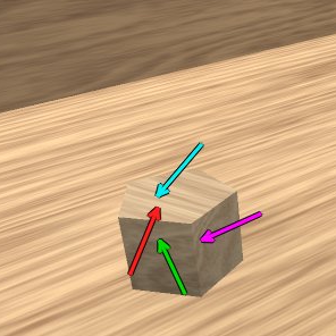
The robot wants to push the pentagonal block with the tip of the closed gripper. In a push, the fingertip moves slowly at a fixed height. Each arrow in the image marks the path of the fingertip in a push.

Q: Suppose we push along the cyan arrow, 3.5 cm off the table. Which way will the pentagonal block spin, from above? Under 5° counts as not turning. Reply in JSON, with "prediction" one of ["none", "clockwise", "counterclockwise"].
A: {"prediction": "counterclockwise"}
